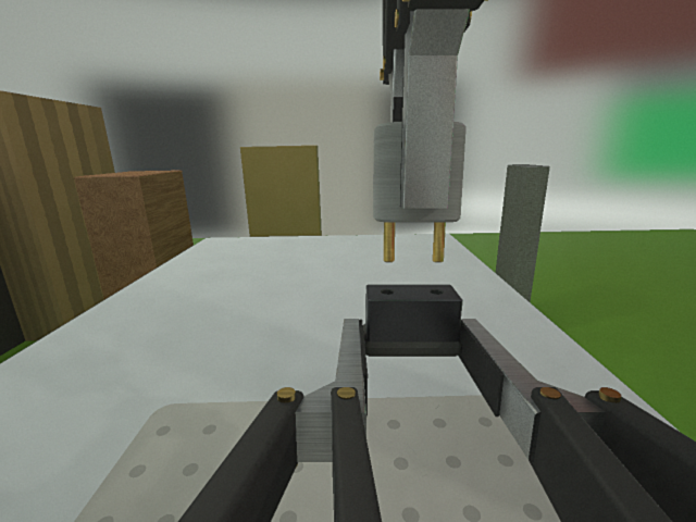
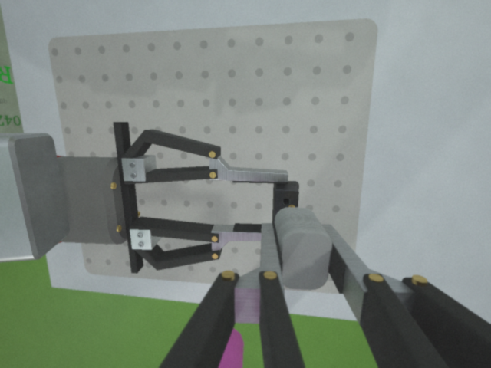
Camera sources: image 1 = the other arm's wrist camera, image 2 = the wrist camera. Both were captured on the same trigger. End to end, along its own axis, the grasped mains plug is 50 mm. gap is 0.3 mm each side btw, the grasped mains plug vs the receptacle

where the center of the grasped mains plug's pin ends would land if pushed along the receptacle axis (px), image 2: x=289, y=214
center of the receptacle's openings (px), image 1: x=412, y=291
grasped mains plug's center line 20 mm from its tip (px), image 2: x=295, y=234
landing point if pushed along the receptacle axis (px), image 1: x=411, y=289

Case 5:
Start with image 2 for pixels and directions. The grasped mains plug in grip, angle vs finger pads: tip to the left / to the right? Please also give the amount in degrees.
0 deg
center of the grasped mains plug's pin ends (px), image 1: x=413, y=261

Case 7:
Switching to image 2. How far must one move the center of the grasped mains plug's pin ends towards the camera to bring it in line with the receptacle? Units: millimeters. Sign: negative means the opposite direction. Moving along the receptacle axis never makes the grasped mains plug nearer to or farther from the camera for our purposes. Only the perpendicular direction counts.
0.6
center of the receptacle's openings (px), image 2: x=285, y=214

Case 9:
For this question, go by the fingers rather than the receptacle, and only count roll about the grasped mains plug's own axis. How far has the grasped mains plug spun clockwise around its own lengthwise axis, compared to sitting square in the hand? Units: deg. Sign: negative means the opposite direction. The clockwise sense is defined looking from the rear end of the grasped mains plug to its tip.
2
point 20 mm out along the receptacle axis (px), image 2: x=286, y=225
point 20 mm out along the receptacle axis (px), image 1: x=414, y=242

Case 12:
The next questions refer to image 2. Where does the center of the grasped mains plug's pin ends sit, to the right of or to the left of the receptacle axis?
right

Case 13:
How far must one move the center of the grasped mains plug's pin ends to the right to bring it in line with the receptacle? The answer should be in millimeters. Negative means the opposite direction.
-2.4

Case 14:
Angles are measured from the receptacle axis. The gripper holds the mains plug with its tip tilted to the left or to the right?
The tip is tilted to the left.

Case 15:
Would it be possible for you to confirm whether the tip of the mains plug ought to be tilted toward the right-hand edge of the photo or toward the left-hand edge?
It ought to be tilted toward the right-hand edge.
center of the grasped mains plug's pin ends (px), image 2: x=290, y=221
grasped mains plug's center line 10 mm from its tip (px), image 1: x=414, y=236
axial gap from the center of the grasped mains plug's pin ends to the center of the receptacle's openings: 11.5 mm
